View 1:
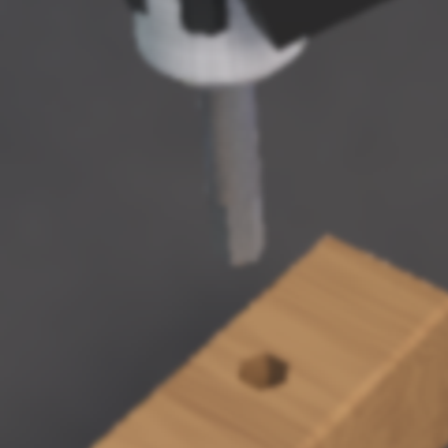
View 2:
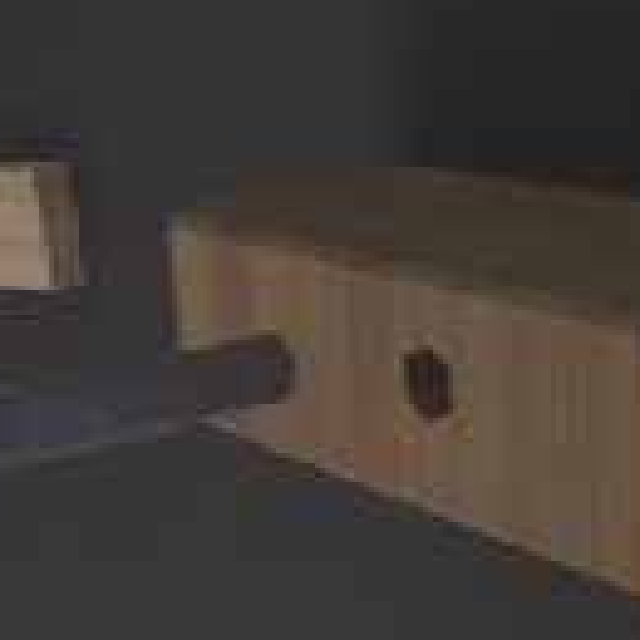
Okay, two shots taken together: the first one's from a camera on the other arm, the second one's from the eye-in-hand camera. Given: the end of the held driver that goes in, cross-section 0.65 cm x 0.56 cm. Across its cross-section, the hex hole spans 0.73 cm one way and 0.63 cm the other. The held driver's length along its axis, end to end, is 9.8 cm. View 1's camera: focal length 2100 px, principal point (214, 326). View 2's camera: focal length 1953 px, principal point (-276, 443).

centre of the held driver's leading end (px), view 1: (239, 251)
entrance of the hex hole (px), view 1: (263, 371)
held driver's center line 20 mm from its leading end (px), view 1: (229, 124)
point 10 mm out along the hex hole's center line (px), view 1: (262, 316)
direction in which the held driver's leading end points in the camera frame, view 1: [0.07, 0.74, 0.67]
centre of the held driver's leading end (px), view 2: (278, 367)
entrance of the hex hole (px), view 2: (427, 383)
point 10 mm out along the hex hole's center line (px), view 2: (327, 409)
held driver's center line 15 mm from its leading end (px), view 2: (115, 402)
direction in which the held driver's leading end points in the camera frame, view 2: [0.94, -0.19, 0.27]
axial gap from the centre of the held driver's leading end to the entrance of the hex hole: 16.1 mm
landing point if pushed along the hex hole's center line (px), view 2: (444, 325)
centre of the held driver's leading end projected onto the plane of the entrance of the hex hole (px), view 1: (242, 342)
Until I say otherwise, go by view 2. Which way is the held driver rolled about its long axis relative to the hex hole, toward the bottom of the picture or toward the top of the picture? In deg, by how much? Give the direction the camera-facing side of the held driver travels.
8° down
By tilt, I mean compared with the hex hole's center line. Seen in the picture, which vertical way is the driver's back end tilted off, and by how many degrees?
Up, 2°
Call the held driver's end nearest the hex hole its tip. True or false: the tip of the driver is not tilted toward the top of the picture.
True
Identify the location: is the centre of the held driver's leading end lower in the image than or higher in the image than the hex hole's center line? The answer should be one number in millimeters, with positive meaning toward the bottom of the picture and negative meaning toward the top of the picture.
-4.4
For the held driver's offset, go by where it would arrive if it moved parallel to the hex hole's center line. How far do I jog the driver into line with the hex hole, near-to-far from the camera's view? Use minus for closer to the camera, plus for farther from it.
+4.4 mm
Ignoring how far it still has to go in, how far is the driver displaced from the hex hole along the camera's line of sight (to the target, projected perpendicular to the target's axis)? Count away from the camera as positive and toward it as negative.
-4.4 mm
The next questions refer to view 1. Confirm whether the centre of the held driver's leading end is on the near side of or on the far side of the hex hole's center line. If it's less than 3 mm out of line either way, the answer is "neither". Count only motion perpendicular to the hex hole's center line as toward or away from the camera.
far side
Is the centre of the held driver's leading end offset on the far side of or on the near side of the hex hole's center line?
far side
